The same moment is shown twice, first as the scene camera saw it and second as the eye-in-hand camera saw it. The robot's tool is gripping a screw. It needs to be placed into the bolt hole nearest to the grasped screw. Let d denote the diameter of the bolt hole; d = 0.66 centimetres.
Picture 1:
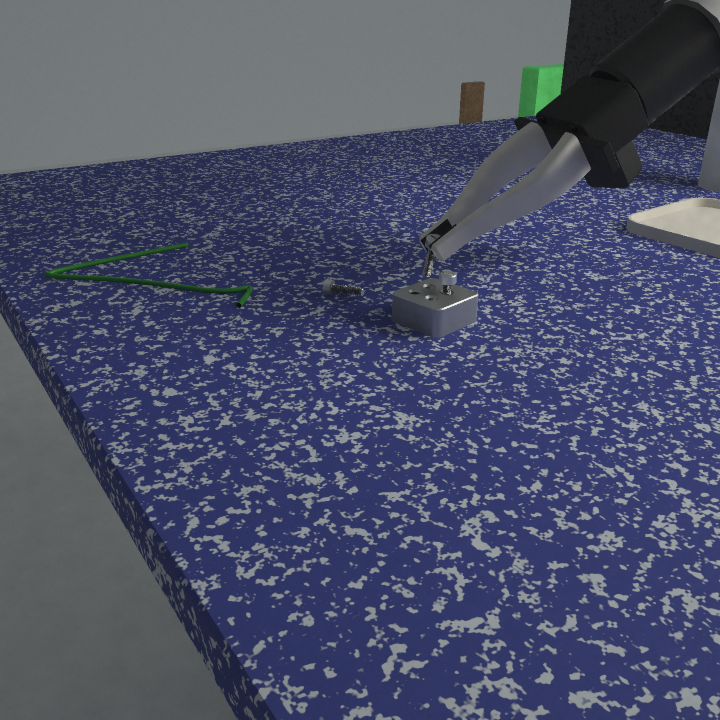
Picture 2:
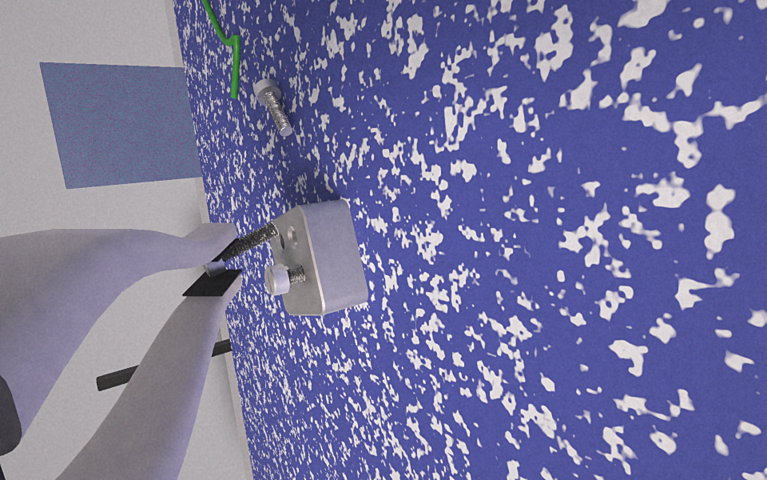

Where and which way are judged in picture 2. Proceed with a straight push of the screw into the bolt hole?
No. Swing the screw's rear end 17 degrees up in the image and 4 degrees towards the camera, pivoting on its leading end. Shift the screw 4.6 mm down in the image and 1.3 mm away from the camera. Then push it straight in.
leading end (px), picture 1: (426, 274)
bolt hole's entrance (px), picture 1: (429, 286)
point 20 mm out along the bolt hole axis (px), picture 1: (431, 257)
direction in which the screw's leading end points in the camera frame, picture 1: [-0.13, 0.74, 0.66]
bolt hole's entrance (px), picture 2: (292, 237)
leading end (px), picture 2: (274, 228)
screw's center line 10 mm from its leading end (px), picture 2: (251, 240)
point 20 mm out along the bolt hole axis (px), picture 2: (241, 246)
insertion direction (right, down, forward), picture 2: [0.82, -0.17, 0.54]
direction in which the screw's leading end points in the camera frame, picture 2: [0.78, -0.45, 0.44]
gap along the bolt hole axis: 6.7 mm
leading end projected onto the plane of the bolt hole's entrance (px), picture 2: (291, 225)
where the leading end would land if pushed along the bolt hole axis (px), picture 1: (426, 283)
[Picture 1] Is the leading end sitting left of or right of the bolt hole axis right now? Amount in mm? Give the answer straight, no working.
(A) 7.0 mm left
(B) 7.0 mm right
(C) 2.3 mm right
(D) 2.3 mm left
D
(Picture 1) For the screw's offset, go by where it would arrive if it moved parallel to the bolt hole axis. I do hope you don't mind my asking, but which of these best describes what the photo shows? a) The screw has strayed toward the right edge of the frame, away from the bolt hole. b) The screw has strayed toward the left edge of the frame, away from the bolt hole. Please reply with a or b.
b
